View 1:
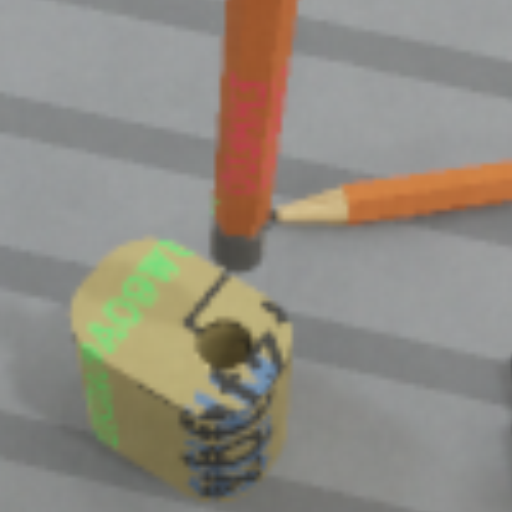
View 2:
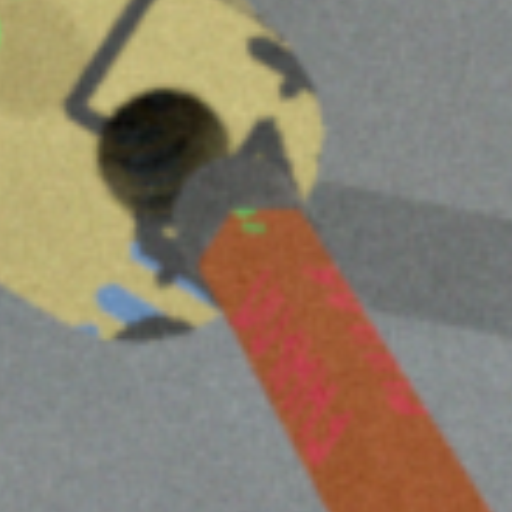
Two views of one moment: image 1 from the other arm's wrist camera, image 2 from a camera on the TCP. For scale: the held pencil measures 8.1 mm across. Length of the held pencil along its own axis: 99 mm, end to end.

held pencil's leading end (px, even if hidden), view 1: (236, 252)
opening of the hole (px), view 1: (224, 343)
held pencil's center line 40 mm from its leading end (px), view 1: (254, 74)
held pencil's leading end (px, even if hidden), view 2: (232, 211)
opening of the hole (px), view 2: (163, 154)
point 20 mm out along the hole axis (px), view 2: (198, 225)
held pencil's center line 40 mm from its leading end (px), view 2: (373, 454)
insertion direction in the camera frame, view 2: [-0.02, -0.21, 0.98]
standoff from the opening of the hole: 22.1 mm
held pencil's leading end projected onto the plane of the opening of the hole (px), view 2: (191, 135)
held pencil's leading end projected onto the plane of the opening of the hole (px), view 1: (236, 336)
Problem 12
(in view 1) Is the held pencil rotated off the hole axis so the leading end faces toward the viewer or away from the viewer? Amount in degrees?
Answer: away, 5 degrees
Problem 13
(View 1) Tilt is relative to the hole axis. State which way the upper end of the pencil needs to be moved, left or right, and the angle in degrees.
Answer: Left, 3 degrees
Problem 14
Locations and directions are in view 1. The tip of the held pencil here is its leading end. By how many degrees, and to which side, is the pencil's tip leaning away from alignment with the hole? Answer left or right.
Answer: 3 degrees, left
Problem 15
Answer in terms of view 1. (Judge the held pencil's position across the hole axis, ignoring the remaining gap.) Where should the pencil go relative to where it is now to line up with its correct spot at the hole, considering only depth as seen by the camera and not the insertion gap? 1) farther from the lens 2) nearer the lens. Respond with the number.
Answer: 2
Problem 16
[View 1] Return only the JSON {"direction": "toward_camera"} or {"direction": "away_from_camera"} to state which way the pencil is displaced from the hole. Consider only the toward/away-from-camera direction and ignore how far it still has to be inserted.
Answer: {"direction": "away_from_camera"}
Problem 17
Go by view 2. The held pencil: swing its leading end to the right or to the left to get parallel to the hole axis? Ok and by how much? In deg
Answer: right, 3 degrees
